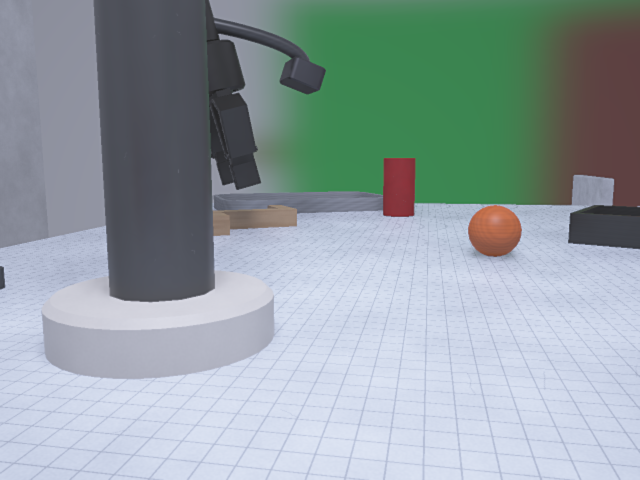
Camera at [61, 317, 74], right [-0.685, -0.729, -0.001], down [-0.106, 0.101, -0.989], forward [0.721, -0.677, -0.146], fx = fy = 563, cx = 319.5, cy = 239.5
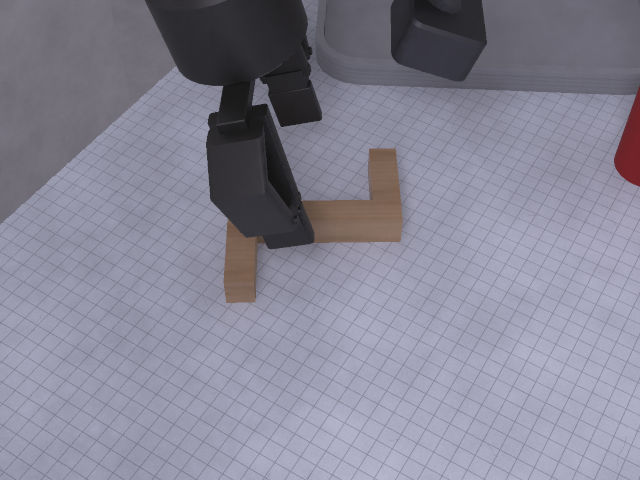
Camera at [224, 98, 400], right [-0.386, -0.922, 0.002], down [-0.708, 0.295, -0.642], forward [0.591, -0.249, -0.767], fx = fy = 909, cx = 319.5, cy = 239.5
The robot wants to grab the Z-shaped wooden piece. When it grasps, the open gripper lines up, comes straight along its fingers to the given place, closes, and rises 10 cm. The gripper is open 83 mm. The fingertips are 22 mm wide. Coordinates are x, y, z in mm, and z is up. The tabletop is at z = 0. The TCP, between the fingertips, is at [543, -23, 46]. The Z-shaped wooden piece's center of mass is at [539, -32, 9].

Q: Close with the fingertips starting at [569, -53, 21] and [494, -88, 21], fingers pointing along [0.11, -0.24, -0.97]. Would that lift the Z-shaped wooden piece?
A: No.
